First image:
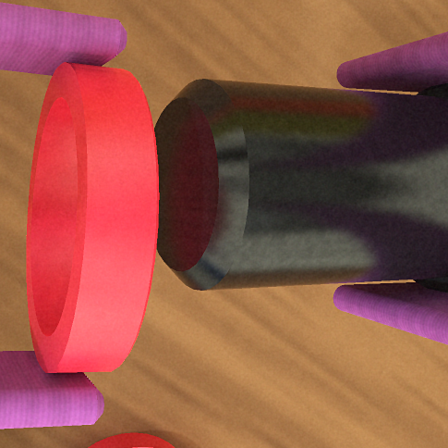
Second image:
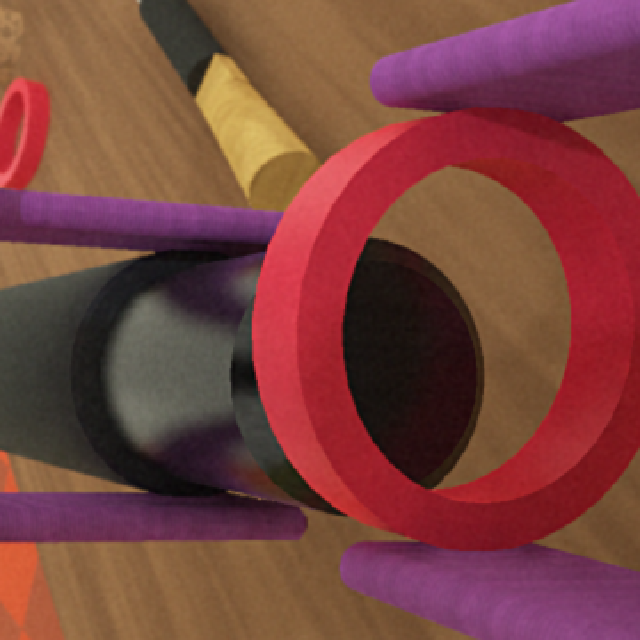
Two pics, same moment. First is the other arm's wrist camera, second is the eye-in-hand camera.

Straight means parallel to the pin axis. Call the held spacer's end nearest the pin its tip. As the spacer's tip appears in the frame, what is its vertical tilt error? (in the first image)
Tip tilted down
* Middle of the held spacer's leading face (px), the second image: (437, 329)
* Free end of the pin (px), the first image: (177, 184)

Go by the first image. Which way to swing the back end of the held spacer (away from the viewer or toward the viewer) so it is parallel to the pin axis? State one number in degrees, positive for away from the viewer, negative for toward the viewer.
-4

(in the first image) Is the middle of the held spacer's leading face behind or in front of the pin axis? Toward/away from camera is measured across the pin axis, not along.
Behind
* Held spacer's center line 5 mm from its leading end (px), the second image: (483, 331)
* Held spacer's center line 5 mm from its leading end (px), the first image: (60, 216)

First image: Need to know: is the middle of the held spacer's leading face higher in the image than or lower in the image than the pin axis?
Lower

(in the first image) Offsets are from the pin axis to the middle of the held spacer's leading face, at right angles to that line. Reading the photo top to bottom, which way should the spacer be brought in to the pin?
Toward the top
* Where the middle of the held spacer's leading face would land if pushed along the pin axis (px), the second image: (383, 331)
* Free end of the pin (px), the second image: (374, 377)
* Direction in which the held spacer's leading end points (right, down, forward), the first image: [0.95, 0.06, 0.31]
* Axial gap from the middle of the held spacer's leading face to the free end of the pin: 7 mm
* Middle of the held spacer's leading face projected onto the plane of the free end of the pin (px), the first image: (174, 218)
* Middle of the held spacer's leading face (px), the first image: (109, 218)
